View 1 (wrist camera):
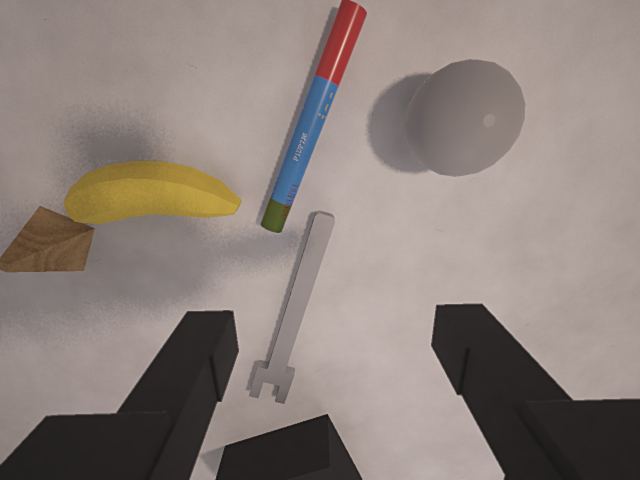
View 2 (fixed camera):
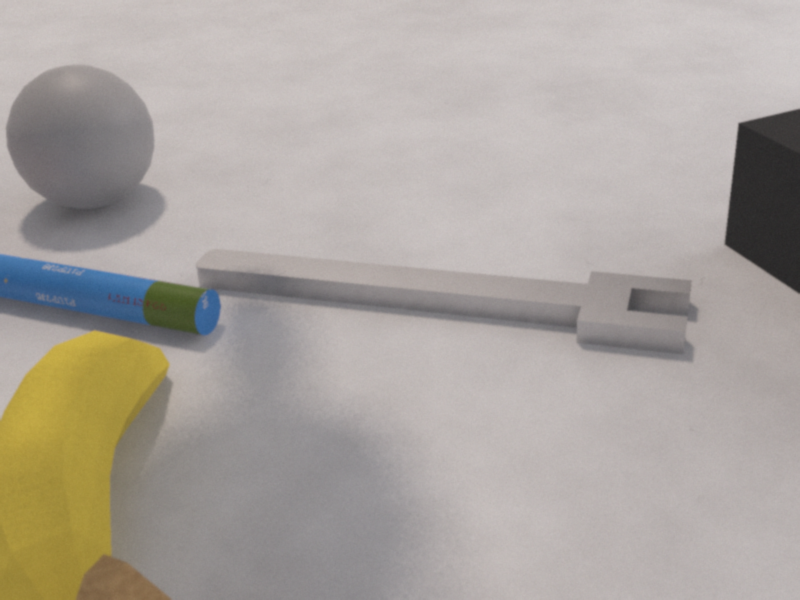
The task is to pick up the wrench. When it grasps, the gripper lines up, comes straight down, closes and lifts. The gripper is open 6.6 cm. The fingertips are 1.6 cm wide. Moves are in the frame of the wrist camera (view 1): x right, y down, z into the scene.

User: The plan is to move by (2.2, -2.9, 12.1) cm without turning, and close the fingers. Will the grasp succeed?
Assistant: No.

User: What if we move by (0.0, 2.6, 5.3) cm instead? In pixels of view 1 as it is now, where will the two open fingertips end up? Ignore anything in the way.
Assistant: (265, 351) and (394, 348)

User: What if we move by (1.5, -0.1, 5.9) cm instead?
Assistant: (295, 296) and (420, 293)

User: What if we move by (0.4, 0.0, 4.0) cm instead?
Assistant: (268, 305) and (409, 301)

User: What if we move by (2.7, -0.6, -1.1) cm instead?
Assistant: (318, 321) and (537, 315)

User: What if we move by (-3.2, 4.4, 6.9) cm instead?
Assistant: (212, 372) and (330, 369)

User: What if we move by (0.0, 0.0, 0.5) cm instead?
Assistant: (240, 326) and (427, 321)

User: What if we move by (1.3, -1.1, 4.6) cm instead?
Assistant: (290, 279) and (425, 275)
